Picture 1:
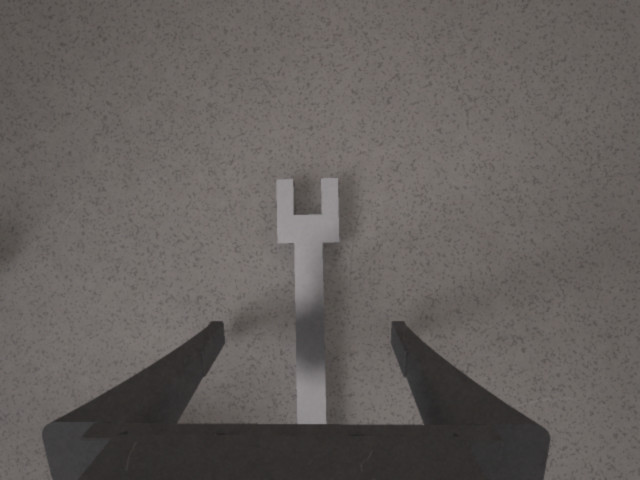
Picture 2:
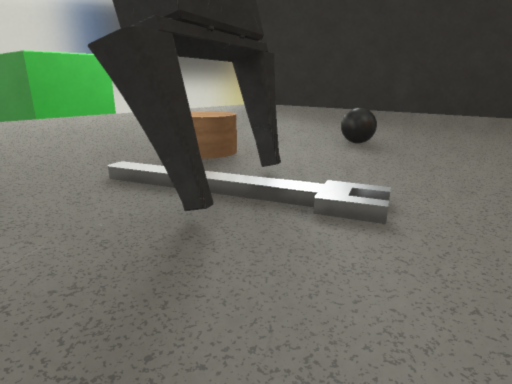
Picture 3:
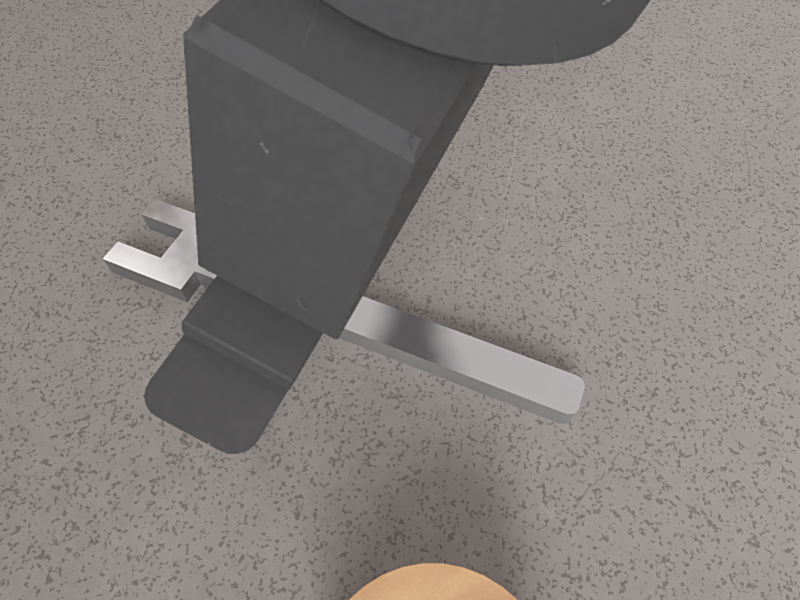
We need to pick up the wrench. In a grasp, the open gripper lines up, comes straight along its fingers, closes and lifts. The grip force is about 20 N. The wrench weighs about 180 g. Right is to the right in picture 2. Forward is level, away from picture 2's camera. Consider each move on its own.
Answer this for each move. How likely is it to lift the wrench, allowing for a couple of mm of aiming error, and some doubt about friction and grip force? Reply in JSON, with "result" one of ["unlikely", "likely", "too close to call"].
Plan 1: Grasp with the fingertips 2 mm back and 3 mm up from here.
{"result": "too close to call"}
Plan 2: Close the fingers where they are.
{"result": "likely"}
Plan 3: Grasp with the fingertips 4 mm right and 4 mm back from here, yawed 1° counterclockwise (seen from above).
{"result": "likely"}
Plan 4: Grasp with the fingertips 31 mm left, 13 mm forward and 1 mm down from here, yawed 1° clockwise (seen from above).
{"result": "likely"}
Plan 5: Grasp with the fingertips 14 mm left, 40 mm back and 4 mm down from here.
{"result": "unlikely"}
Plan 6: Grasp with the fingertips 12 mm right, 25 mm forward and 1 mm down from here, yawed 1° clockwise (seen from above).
{"result": "likely"}
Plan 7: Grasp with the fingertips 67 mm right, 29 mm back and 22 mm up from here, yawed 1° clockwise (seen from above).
{"result": "unlikely"}
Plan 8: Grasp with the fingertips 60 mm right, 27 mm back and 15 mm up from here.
{"result": "unlikely"}
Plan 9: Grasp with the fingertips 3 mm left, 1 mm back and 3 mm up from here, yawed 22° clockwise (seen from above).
{"result": "unlikely"}
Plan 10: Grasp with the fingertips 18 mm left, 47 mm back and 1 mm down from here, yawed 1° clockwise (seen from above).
{"result": "unlikely"}
